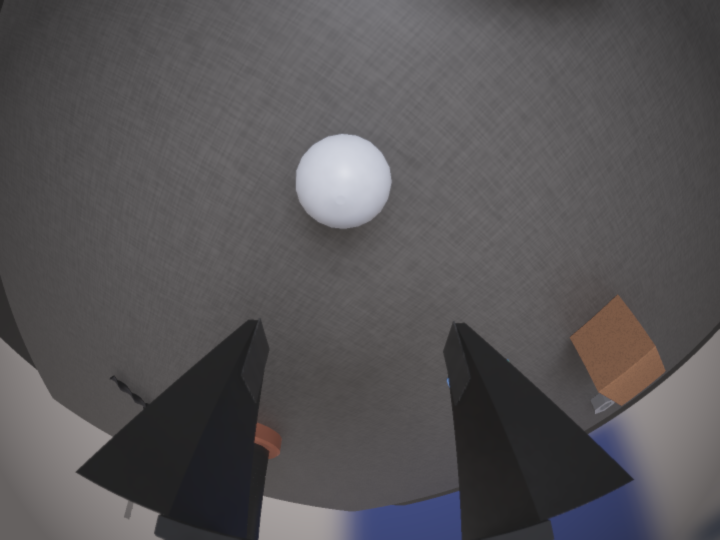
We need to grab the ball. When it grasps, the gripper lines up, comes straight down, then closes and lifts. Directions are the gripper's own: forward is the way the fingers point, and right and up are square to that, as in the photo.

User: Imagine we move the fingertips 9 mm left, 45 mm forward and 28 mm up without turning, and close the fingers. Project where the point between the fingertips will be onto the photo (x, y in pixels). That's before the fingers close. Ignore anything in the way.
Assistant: (336, 201)

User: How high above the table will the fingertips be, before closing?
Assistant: 21 mm

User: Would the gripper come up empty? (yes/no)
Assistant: no

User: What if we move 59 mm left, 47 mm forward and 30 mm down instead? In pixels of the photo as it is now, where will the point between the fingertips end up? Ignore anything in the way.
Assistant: (246, 303)

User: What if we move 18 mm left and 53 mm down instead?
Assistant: (315, 408)

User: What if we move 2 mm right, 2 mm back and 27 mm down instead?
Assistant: (360, 386)

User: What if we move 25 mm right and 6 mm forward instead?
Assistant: (429, 324)
